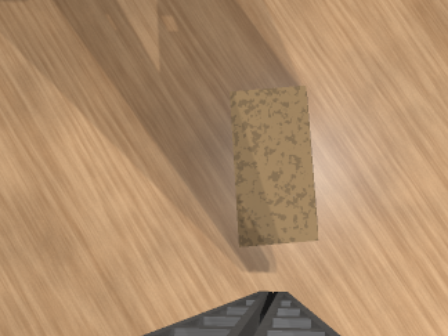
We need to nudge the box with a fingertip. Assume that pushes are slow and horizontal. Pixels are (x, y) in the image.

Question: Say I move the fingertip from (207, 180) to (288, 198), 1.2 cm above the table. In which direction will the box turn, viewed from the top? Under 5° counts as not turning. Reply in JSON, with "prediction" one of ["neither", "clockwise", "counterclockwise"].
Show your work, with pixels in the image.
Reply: In the image, it goes mostly right.
The center of mass is at (276, 165).
The push's line passes below the center of mass.
Pushing right, below the center of mass, turns it counterclockwise.
Answer: {"prediction": "counterclockwise"}
